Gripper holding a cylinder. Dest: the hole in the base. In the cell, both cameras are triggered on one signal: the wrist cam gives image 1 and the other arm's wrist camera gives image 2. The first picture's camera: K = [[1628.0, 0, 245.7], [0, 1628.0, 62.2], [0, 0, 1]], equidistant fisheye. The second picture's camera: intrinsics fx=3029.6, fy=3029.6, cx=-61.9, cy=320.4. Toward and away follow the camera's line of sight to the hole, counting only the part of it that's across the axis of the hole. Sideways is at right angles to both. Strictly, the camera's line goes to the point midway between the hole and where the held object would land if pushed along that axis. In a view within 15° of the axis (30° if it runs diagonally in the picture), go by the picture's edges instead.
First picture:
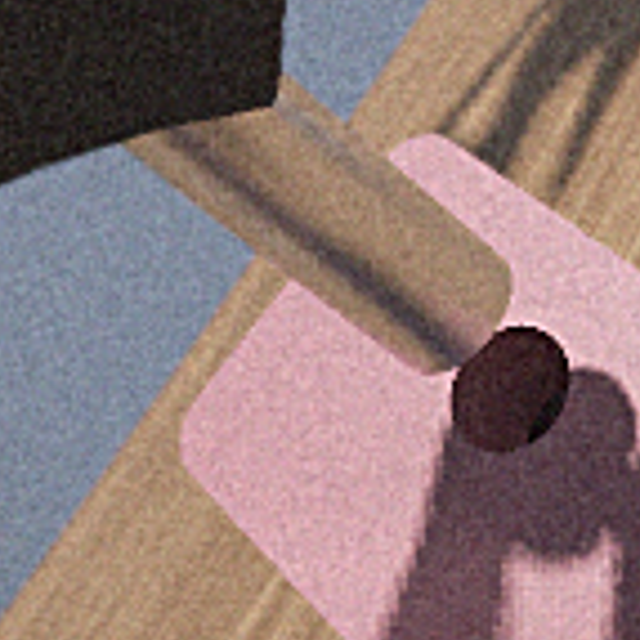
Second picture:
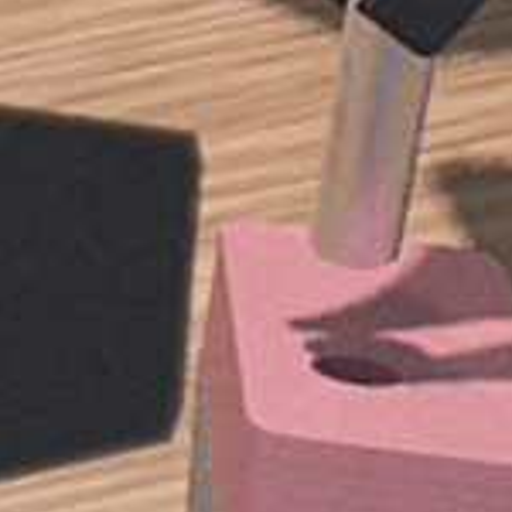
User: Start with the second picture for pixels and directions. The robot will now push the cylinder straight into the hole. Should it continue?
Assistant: Not yet. Swing the cylinder's rear end 17.2° farther from the camera, pivoting on its tip. Move the cylinder 2.3 mm right and 1.4 mm closer to the camera. Then slide it straight in.
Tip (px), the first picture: (455, 312)
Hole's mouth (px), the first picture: (508, 388)
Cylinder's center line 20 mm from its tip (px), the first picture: (228, 128)
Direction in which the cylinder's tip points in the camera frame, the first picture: [0.70, 0.59, 0.41]
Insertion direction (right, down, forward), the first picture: [0.58, 0.47, 0.66]
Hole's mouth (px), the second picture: (356, 371)
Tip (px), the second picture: (354, 244)
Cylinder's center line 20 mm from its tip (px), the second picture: (385, 67)
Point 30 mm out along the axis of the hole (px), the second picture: (406, 77)
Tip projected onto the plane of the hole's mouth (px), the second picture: (334, 363)
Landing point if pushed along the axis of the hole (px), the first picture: (544, 377)
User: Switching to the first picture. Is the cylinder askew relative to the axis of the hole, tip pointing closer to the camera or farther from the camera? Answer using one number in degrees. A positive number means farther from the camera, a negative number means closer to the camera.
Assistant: -17.0
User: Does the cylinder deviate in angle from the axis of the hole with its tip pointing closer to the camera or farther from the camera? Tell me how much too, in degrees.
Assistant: Closer, 17.0°
